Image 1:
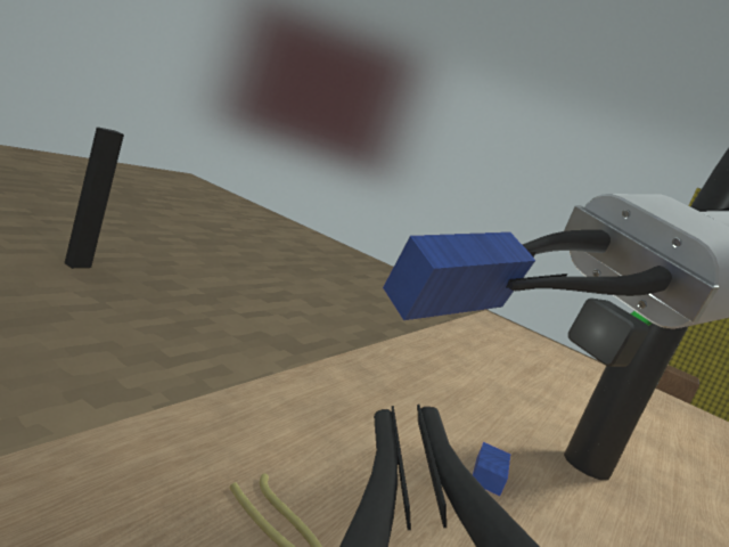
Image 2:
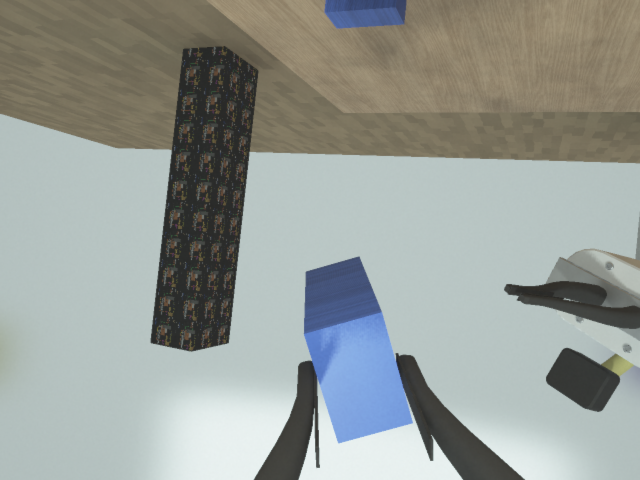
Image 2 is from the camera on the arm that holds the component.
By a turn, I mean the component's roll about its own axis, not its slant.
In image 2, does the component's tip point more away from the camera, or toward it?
Away
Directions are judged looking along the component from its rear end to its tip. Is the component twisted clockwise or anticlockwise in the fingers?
Anticlockwise
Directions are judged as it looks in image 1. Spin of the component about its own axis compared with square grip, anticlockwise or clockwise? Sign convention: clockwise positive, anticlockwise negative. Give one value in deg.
13
